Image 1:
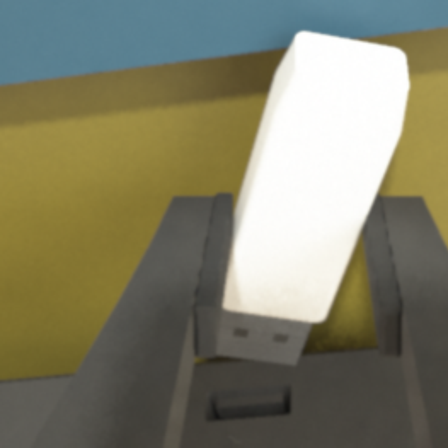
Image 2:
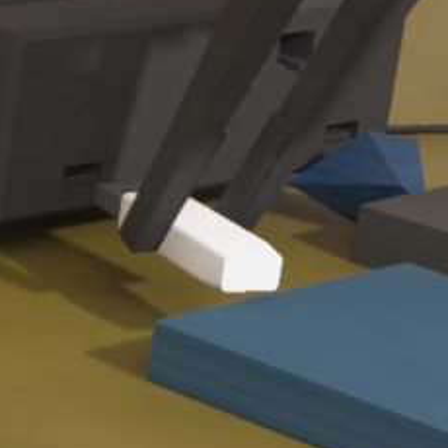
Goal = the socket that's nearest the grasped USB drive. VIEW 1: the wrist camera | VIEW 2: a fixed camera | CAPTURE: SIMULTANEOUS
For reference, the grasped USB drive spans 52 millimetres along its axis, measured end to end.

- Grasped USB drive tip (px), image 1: (252, 346)
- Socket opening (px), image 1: (248, 402)
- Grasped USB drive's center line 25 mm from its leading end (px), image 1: (294, 226)
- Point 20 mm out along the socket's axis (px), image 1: (221, 317)
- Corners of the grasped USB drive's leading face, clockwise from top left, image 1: (209, 326), (295, 338), (295, 366), (207, 354)
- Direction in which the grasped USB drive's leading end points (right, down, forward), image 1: [-0.23, 0.76, 0.61]
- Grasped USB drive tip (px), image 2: (121, 193)
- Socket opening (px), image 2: (82, 174)
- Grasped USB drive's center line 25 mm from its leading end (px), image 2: (181, 230)
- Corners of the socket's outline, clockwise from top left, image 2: (64, 166), (103, 160), (100, 183), (61, 189)
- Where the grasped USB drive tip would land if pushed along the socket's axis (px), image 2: (73, 176)
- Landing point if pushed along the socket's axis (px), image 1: (268, 400)
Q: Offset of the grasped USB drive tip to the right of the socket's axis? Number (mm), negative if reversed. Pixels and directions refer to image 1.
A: 3
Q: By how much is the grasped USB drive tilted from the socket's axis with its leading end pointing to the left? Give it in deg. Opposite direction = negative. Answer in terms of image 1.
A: 21
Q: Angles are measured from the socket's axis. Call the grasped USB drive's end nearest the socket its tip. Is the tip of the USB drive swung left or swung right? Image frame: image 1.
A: It's swung left.
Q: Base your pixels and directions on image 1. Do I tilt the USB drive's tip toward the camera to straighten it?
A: Yes.
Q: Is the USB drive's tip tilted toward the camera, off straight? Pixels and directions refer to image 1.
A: No.
